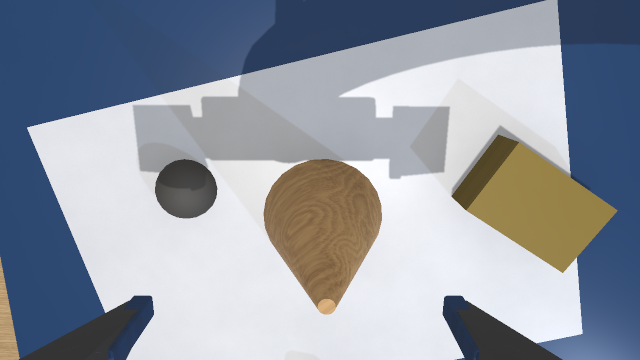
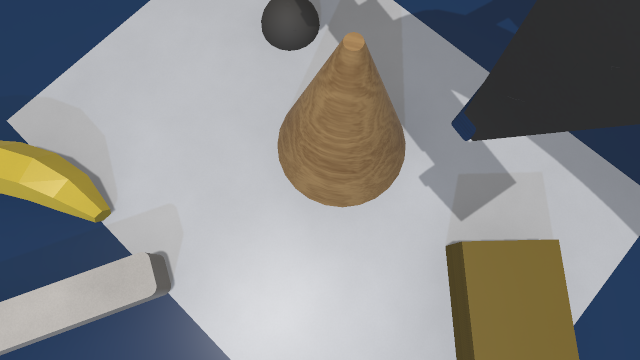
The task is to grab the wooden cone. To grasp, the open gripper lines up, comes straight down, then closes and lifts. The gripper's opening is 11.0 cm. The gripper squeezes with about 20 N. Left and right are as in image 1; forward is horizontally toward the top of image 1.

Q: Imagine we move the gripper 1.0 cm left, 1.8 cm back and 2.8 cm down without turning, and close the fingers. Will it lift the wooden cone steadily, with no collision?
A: No

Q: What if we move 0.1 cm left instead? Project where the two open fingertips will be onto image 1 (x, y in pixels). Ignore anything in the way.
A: [151, 305] and [440, 305]

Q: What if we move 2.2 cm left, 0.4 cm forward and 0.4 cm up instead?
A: [87, 300] and [386, 301]

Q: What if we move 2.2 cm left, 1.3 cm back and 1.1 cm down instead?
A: [112, 318] and [379, 319]

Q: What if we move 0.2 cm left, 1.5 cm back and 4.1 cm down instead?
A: [186, 286] and [412, 286]

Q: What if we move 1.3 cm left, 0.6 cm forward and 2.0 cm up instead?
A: [88, 323] and [423, 323]

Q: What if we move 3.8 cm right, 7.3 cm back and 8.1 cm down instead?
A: [278, 337] and [456, 336]

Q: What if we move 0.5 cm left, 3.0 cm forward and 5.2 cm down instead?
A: [177, 189] and [405, 190]

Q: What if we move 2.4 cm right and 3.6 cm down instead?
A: [234, 261] and [470, 262]
